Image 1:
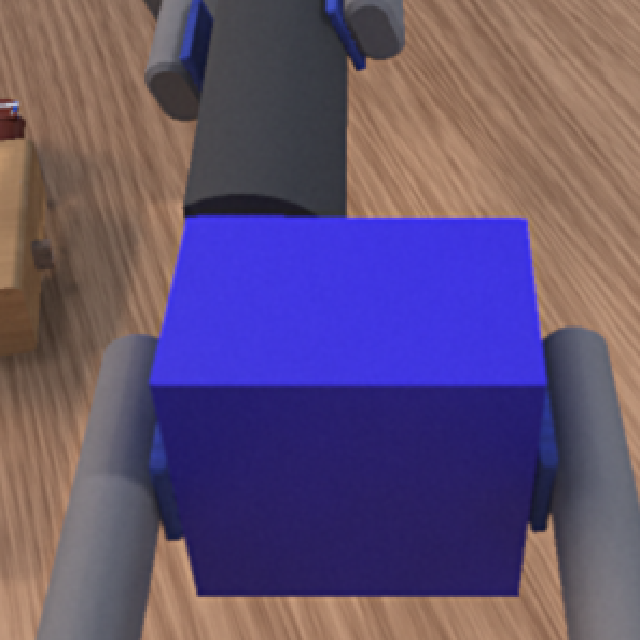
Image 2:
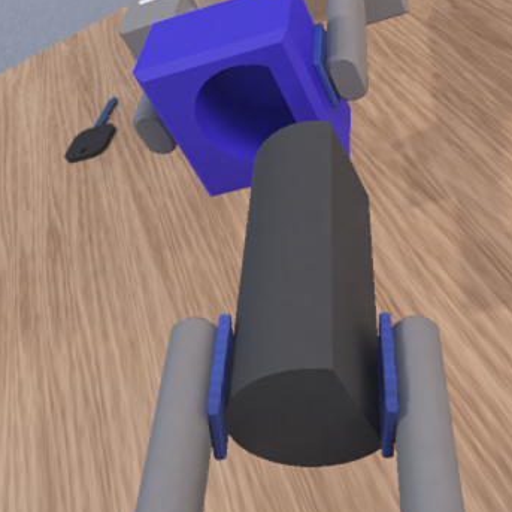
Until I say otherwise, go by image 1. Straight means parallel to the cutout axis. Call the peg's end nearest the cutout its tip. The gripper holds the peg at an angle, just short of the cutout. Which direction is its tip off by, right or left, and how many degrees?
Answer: Right, 2 degrees
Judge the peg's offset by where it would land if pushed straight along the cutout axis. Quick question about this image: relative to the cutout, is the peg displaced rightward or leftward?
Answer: It's displaced leftward.
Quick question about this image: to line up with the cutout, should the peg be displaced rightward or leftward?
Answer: It should be displaced rightward.
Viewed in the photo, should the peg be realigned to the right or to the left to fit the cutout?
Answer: Right
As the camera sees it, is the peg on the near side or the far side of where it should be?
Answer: the far side
